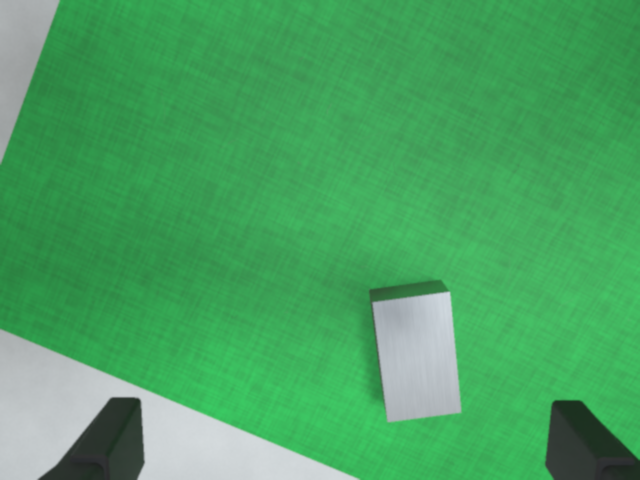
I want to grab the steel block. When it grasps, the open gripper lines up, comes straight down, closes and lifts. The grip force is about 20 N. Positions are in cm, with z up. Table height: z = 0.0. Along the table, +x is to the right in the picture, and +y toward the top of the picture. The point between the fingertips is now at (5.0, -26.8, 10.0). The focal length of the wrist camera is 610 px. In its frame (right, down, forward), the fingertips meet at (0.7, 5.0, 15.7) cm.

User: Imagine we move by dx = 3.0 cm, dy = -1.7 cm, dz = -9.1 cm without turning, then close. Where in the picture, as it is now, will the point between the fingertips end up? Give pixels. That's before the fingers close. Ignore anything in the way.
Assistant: (407, 349)

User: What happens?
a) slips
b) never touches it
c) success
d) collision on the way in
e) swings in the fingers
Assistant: c

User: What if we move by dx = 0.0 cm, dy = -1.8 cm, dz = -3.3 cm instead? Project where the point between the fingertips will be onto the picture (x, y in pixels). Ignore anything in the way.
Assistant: (340, 427)

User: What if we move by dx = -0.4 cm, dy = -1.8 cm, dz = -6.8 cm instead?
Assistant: (324, 377)
